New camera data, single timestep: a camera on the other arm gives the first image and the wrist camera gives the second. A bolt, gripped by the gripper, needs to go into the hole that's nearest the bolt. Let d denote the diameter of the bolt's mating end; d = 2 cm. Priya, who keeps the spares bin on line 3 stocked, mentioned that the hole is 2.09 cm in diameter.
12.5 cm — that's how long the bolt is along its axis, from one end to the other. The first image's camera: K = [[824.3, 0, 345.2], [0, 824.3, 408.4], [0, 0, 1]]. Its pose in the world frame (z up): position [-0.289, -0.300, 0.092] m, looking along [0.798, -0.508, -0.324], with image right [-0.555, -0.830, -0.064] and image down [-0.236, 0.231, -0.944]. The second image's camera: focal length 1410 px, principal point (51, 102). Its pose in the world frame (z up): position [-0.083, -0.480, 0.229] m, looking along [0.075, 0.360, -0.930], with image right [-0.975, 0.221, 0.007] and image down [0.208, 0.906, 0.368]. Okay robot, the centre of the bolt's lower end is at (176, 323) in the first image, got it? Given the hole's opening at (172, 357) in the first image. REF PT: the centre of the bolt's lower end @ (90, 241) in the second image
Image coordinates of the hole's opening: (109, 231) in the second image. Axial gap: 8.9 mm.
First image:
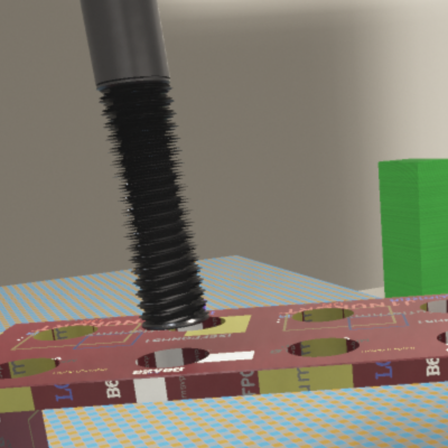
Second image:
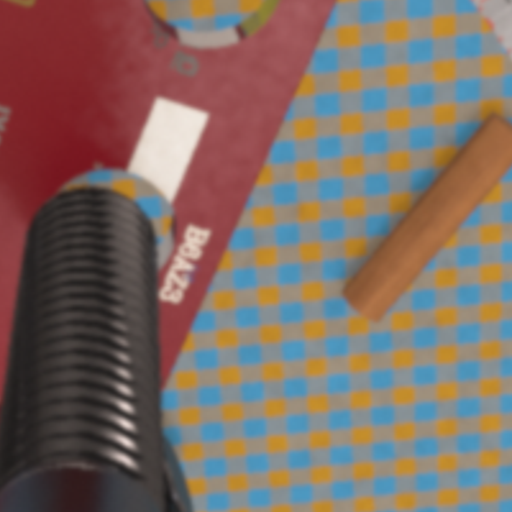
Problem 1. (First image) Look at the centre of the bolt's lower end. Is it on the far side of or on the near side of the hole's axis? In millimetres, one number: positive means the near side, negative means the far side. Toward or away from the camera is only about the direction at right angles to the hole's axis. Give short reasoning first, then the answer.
The first image: leading end at (176, 323), hole at (172, 357)
The second image: leading end at (90, 241), hole at (109, 231)
Let g be the gap along the axis, d the offset away from the first image's camera, and s the offset to the right in the first image
s ≈ 2.2 mm
In the first image it looks 9.5 mm out along the axis: 0.97 g + 0.25 d = 9.5
In the second image it looks -2.9 mm across the axis (right is positive): -0.97 d + 0.24 s = -2.9
Solving: g = 8.9 mm, d = 3.5 mm
Answer: -3.5
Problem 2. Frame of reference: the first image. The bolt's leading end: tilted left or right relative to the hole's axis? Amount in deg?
2° right
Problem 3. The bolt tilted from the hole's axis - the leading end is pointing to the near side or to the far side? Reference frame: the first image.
Near side
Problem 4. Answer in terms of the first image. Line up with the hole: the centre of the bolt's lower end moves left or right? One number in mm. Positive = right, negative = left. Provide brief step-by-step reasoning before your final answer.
Leading end at (176, 323), hole at (172, 357)
Gap along the axis ≈ 8.9 mm
Pushed straight in, it lands at (180, 353)
Its miss has a component of 7.9 px right
Scale that way ≈ 3.55 px/mm
Offset = 7.9 / 3.55 = 2.2 mm
Answer: -2.2
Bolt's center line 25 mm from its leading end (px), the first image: (160, 235)
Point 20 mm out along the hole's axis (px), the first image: (163, 287)
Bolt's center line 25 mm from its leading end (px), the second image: (85, 334)
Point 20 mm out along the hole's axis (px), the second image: (115, 294)
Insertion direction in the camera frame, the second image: [-0.01, -0.37, 0.93]
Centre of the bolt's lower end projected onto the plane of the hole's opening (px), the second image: (88, 215)
